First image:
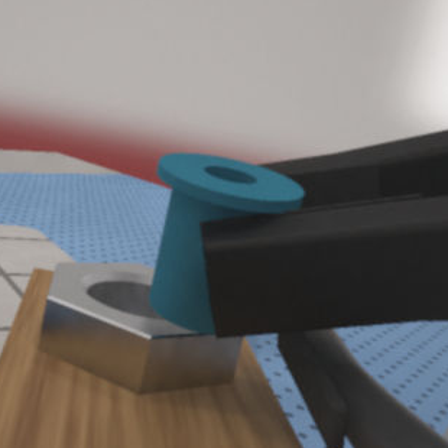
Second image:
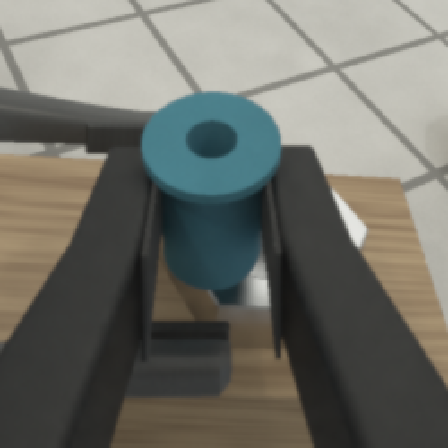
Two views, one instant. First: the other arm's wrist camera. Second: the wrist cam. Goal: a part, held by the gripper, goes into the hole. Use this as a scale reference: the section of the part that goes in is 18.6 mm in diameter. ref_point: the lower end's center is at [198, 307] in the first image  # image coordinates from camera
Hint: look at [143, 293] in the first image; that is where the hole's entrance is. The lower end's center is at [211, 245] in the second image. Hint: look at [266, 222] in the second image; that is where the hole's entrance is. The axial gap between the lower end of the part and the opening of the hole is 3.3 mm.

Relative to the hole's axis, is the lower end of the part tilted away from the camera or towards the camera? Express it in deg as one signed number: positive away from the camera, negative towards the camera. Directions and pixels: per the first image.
7
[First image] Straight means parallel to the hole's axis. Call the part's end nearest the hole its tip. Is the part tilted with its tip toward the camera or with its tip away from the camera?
It's tilted 7° with its tip away from the camera.
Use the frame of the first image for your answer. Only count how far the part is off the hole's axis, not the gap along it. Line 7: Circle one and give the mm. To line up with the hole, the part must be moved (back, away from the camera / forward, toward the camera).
Back, away from the camera, 10.5 mm
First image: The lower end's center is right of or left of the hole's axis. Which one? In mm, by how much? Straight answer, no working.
10.8 mm right
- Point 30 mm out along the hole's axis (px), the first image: [174, 147]
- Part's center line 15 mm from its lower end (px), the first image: [216, 231]
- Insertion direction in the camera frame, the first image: [-0.19, 0.97, 0.14]
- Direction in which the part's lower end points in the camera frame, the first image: [-0.18, 0.95, 0.27]
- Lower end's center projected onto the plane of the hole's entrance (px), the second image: [209, 258]
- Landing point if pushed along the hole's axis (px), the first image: [195, 324]
